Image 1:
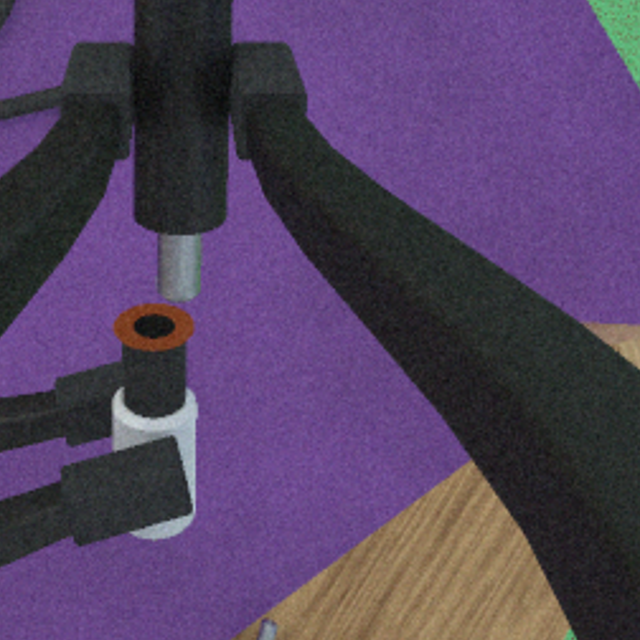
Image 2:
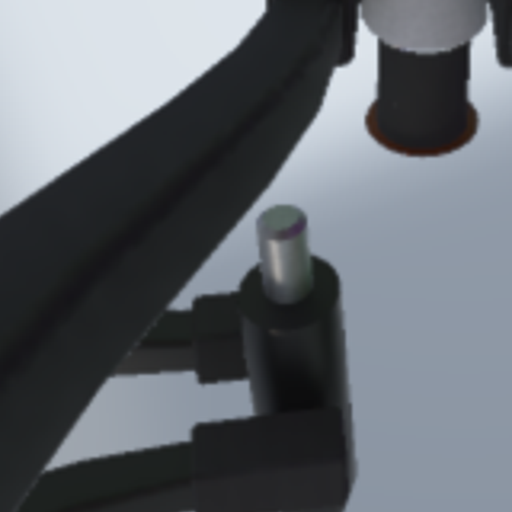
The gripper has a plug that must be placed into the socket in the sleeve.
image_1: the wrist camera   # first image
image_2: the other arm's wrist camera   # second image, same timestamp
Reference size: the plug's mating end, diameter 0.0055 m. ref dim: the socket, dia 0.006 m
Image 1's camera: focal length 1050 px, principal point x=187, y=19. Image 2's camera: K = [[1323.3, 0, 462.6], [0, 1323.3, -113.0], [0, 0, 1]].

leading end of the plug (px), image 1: x=178, y=294
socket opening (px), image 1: x=154, y=326
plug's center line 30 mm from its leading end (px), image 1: x=182, y=66
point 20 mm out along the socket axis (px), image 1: x=153, y=200
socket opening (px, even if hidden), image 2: x=422, y=119
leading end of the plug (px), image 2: x=280, y=216
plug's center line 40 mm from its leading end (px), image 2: x=308, y=460
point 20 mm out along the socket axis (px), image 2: x=418, y=265
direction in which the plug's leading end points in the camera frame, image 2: [-0.02, -0.87, -0.50]
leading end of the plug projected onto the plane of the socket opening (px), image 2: x=276, y=109
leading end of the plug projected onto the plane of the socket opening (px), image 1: x=178, y=391
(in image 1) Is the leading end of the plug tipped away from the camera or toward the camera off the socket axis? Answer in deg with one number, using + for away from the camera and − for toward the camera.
-3.1
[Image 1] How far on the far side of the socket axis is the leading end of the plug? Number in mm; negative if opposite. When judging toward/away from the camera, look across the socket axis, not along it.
-15
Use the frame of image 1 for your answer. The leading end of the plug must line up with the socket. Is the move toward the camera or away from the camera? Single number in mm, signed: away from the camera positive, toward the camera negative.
+15
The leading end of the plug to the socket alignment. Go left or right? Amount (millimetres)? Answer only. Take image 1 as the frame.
left, 3 mm
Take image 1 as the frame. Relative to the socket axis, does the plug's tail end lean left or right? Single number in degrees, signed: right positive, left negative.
+0.7
